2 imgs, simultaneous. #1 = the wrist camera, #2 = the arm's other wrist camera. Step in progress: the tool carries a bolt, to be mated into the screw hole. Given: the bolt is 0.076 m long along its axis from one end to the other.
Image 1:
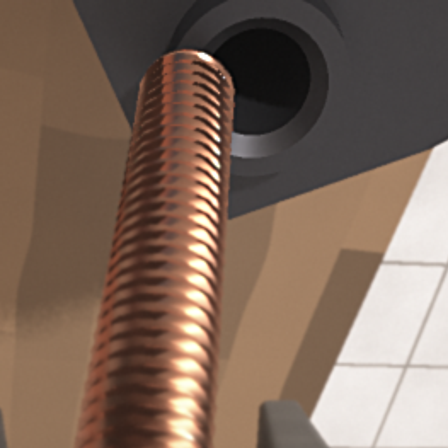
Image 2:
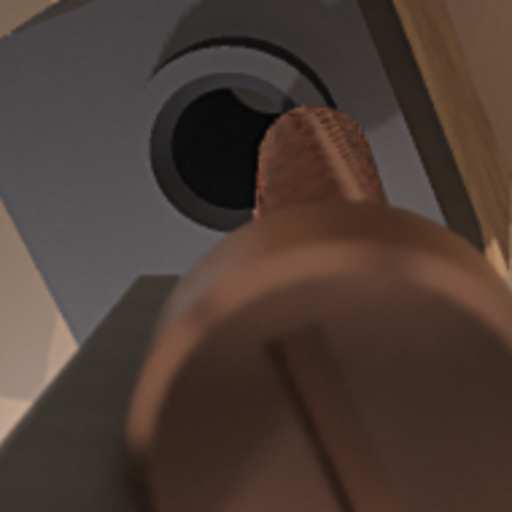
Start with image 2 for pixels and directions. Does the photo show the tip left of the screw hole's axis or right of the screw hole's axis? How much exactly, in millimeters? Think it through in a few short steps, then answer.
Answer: Tip at [315, 158], screw hole at [232, 154]
Gap along the axis ≈ 0.7 mm
Pushed straight in, it lands at [315, 156]
Its miss has a component of 79.5 px right
Scale that way ≈ 9.55 px/mm
Offset = 79.5 / 9.55 = 8.3 mm
Answer: 8.3 mm right
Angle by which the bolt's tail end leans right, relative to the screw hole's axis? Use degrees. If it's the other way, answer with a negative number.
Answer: +3
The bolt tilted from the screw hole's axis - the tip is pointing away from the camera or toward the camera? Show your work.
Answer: Tip at [315, 158]
50 mm back along its center line: [332, 305]
If it were straight, that would be at [271, 351]
The difference has a component of 60.4 px toward the camera
At about 13.19 px/mm, that's 60.4 / 13.19 = 4.6 mm
Its tail end leans asin(4.6 / 50) = 5° that way, so its tip points away from the camera
Answer: Away
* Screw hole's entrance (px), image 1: [257, 92]
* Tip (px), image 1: [187, 94]
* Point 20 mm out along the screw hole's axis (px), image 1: [271, 179]
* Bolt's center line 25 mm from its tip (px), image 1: [171, 221]
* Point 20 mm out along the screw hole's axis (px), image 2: [206, 212]
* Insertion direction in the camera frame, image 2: [0.00, -0.37, 0.93]
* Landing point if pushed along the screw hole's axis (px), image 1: [187, 91]
